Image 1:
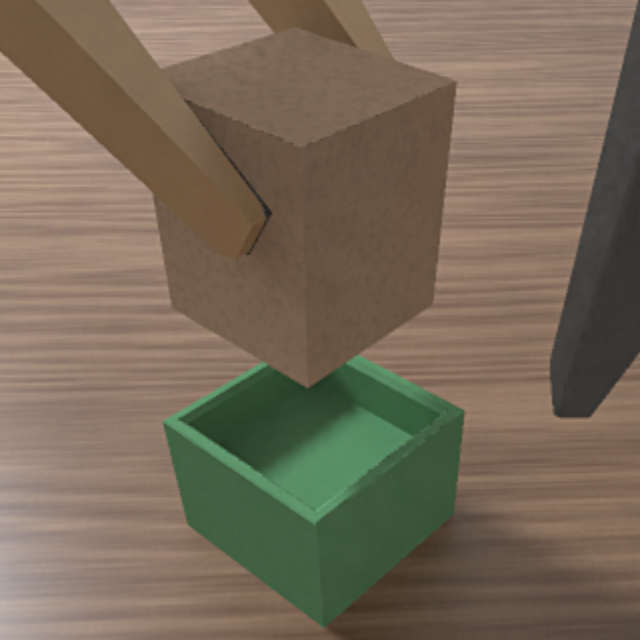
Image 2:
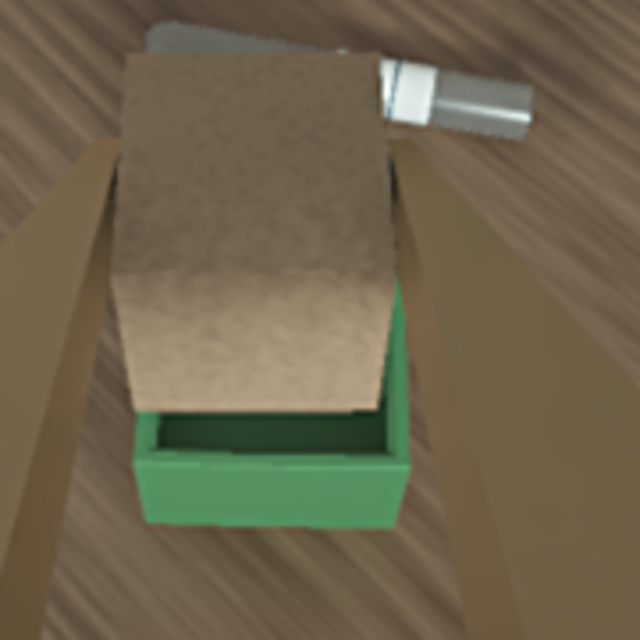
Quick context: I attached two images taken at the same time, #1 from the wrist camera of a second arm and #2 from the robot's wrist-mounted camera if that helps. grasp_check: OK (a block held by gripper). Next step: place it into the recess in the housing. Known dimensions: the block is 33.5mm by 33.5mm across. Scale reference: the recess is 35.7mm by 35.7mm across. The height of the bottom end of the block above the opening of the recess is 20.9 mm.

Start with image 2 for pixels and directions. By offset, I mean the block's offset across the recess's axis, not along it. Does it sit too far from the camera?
No.

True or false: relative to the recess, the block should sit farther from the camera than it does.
True

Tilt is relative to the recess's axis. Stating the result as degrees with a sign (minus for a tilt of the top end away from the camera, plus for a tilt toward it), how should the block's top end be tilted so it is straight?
+3°

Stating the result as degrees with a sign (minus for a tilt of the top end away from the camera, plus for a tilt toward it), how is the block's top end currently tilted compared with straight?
-3°

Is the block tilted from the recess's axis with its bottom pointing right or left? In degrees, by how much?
0 deg

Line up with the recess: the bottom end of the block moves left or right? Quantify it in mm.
2.9 mm right

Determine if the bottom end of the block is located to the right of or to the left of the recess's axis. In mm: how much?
2.9 mm left
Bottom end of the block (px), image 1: (304,306)
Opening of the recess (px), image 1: (314,414)
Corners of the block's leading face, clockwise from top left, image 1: (171,308), (301,241), (432,305), (307,388)
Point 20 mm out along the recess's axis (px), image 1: (308,325)
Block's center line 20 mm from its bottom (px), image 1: (301,199)
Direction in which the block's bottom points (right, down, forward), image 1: [-0.04, 0.68, 0.74]
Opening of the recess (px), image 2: (274,345)
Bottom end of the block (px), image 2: (255,308)
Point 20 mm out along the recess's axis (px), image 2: (275,287)
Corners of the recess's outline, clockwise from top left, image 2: (168,246), (383,250), (388,448), (155,444)
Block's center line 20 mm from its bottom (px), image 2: (254,234)
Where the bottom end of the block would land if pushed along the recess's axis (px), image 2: (255,367)
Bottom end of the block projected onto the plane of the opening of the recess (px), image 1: (310,399)
